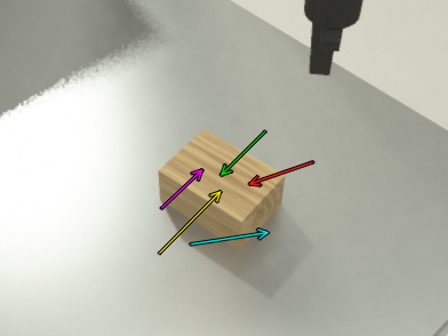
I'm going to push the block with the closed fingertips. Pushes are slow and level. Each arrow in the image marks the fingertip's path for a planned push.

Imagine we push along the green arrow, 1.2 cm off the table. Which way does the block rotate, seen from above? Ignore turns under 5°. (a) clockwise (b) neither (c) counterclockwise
c
